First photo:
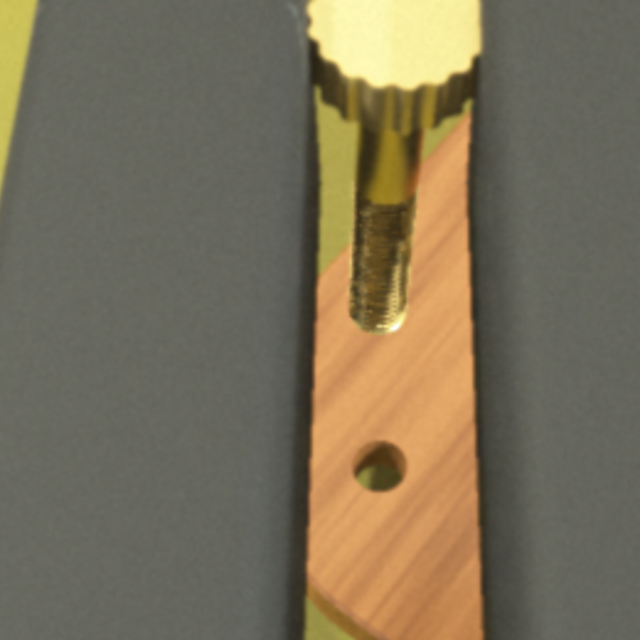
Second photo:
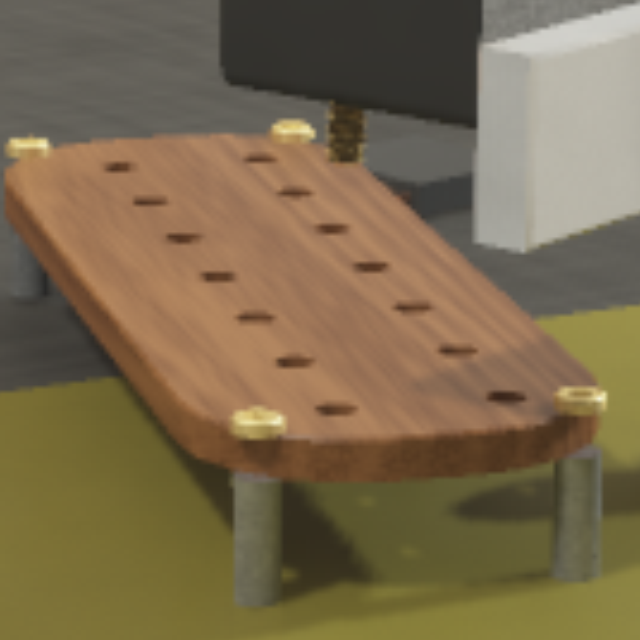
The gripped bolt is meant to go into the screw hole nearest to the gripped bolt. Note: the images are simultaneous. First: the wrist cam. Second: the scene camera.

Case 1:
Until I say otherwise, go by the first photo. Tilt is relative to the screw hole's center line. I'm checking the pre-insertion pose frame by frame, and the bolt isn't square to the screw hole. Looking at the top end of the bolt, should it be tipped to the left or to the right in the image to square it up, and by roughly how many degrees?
To the left, about 3°

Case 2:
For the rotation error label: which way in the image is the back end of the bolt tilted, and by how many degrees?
Right, 3°

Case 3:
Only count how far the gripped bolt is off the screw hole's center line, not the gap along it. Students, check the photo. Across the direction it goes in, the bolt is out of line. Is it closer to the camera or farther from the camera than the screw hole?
Closer

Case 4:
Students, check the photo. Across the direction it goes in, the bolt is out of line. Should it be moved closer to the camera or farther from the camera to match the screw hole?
Farther

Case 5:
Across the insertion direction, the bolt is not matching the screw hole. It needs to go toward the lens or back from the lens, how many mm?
Back from the lens, 0.9 mm.
